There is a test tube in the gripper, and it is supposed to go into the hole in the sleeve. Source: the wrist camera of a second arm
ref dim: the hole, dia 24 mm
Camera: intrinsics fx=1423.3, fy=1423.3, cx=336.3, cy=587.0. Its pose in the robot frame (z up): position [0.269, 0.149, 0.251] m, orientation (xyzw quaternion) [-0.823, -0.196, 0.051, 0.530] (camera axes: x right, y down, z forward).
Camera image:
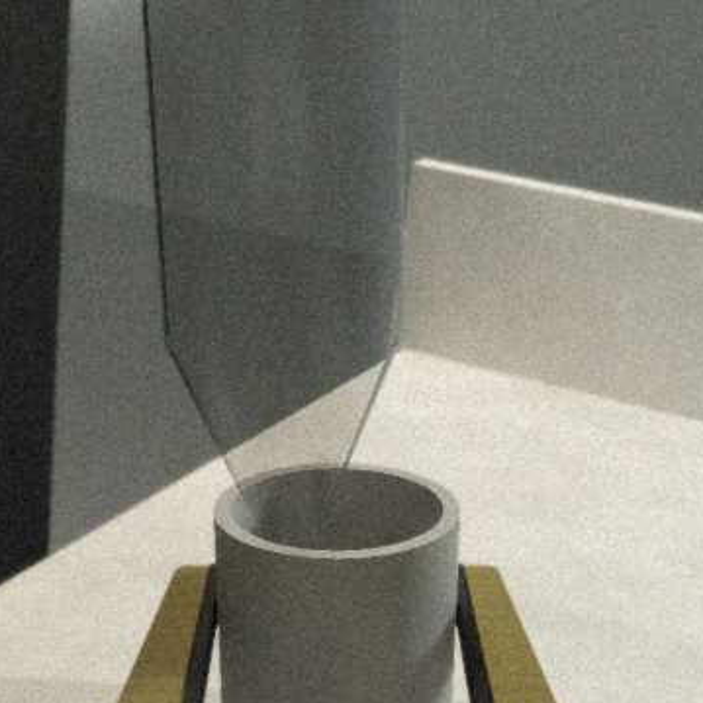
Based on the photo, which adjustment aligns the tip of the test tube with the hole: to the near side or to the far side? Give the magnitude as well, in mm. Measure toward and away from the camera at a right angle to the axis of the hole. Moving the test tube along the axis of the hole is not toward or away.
far side, 12 mm

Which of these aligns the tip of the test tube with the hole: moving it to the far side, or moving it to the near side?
far side

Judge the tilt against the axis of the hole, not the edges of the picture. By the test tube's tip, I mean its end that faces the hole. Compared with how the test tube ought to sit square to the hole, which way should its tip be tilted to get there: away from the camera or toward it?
Away from the camera

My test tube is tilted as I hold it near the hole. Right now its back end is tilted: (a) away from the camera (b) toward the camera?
a

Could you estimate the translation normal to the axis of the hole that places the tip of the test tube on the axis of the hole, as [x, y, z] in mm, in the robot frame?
[-0.3, 13.3, 0.6]

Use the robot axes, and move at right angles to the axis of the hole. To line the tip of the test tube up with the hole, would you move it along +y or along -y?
+y

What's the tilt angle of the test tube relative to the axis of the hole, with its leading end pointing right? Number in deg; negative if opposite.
1

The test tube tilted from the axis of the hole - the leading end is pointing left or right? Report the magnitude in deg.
right, 1°

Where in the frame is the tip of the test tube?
[290, 534]

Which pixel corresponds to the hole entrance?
[336, 506]

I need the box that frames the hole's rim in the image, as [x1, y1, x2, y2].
[230, 468, 443, 550]

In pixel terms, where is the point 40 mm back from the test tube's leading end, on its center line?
[277, 134]

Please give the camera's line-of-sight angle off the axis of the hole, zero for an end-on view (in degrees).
67°

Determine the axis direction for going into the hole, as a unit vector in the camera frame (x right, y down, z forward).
[0.00, 0.90, 0.44]

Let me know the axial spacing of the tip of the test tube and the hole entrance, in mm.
2 mm

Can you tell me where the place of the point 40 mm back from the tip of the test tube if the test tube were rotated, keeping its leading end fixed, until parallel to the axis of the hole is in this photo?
[284, 136]

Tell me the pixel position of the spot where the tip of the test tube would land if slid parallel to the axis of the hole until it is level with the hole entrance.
[290, 552]
